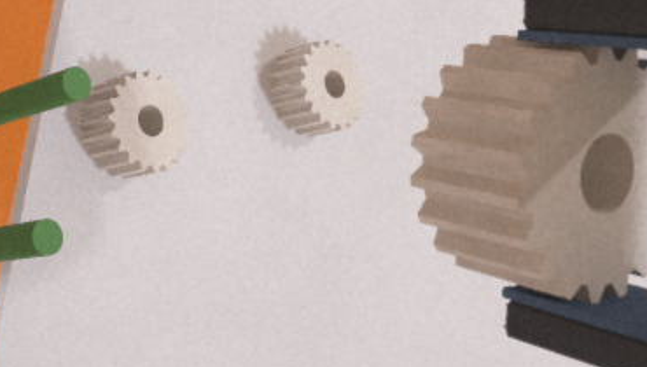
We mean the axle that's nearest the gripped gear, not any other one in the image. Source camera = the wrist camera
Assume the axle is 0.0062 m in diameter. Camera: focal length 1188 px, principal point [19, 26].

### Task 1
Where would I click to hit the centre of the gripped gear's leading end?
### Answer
[496, 153]
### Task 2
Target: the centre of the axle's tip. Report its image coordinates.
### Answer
[47, 237]
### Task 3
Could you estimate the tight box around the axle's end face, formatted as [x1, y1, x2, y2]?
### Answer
[32, 218, 63, 255]
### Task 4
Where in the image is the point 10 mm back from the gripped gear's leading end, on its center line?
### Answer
[578, 168]
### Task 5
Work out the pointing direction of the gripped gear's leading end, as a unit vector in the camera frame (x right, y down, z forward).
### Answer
[-0.47, -0.05, 0.88]
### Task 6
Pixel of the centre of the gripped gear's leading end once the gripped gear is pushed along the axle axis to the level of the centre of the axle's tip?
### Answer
[50, 225]
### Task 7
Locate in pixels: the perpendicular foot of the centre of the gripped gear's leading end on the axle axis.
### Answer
[495, 170]
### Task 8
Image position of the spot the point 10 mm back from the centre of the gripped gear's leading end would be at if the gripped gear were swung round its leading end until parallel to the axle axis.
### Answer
[581, 139]
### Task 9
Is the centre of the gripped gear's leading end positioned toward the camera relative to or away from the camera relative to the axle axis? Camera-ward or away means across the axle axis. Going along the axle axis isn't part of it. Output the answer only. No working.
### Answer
away
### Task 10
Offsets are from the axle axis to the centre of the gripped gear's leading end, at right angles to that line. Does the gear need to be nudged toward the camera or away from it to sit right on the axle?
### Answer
Toward it
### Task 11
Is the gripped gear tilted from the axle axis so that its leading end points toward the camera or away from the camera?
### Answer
away
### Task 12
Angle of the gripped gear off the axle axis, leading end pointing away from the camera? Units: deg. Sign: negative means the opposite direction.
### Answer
5
